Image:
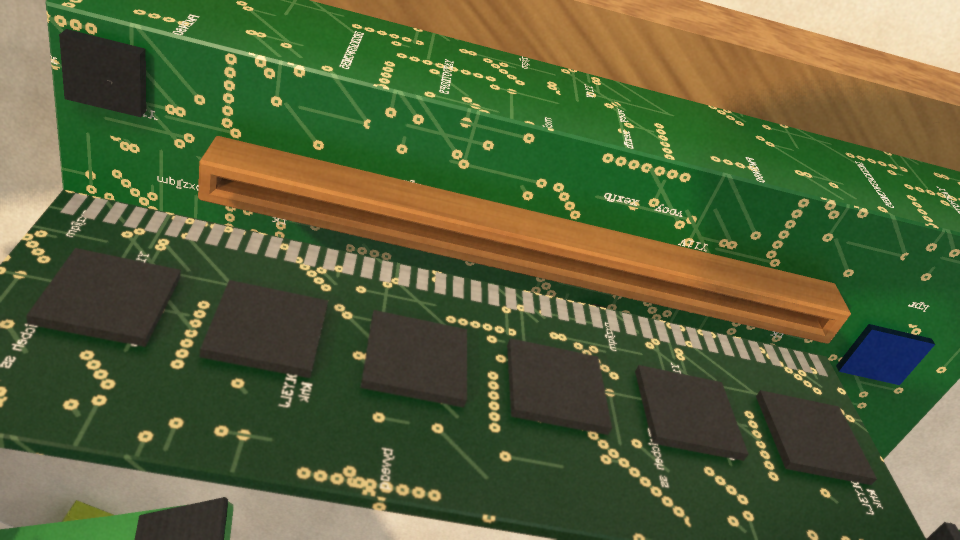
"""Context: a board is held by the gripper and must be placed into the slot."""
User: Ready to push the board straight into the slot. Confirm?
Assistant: Not yet. Tilt the board's rear end 3 degrees left, pivoting on its leading end. Move the board 7.6 mm right and 9.9 mm to the far side. Then push it straight in.

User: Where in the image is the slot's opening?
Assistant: [535, 259]

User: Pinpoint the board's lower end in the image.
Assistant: [474, 284]

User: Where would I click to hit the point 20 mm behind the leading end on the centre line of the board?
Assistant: [475, 419]

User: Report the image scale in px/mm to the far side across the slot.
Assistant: 5.8

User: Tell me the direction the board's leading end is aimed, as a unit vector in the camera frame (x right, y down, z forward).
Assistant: [0.00, -0.60, 0.80]

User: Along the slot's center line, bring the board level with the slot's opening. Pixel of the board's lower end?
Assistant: [479, 198]

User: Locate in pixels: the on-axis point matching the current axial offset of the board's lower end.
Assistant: [539, 349]

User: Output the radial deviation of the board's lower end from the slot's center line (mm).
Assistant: 12.5
